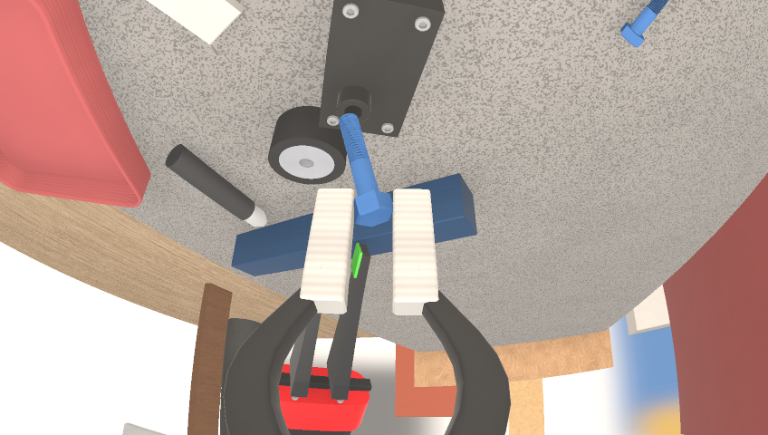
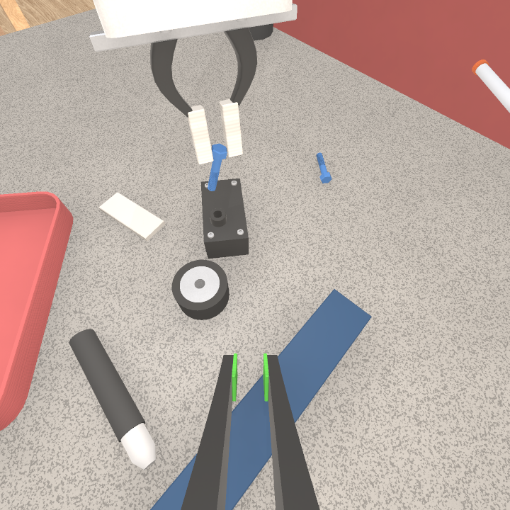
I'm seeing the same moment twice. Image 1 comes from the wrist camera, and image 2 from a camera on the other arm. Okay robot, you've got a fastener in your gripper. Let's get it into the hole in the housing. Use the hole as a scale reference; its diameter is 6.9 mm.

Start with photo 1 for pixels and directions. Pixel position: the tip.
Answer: (348, 119)

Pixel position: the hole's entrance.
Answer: (353, 112)

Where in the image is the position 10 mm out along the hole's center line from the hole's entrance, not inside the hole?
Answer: (351, 133)

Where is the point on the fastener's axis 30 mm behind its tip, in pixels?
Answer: (370, 202)

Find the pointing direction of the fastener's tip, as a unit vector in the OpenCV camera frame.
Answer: [-0.25, -0.87, 0.43]

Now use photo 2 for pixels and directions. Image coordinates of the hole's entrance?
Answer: (217, 214)

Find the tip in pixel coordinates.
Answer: (211, 188)

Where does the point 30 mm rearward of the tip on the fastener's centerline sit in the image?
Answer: (218, 154)

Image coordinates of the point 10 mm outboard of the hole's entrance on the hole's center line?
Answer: (216, 205)

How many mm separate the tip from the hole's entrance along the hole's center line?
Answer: 14.9 mm

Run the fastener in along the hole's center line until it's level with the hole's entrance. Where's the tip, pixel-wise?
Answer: (213, 202)

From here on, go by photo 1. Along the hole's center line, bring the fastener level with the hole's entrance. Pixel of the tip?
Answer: (351, 87)

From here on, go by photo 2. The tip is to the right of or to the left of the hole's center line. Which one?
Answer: left

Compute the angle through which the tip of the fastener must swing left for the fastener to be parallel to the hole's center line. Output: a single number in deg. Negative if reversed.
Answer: -15

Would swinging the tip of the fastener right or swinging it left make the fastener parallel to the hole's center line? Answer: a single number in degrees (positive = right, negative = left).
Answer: 15

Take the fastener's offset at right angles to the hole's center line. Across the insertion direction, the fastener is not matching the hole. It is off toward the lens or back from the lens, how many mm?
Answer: Back from the lens, 12.1 mm.
